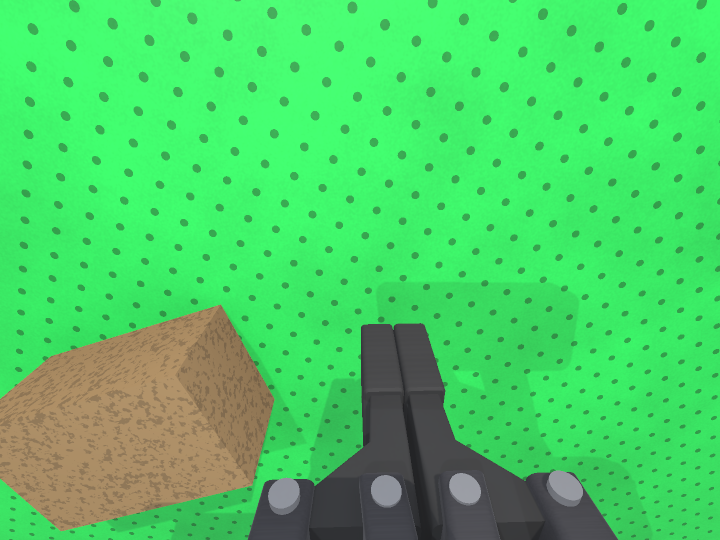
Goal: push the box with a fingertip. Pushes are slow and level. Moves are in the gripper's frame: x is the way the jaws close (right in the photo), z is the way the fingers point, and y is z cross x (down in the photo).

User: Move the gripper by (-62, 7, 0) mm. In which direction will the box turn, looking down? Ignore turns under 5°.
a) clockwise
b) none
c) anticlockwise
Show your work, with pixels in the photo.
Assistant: The push goes from (391, 358) to (171, 382).
In the photo, it goes mostly left.
The center of mass is at (142, 415). Projected to the push's height, it's at (133, 429).
The push's line passes above the center of mass.
Pushing left, above the center of mass, turns it counterclockwise.
Answer: c

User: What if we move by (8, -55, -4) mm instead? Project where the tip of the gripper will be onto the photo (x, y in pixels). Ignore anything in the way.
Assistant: (443, 152)

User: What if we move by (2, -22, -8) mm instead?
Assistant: (405, 307)
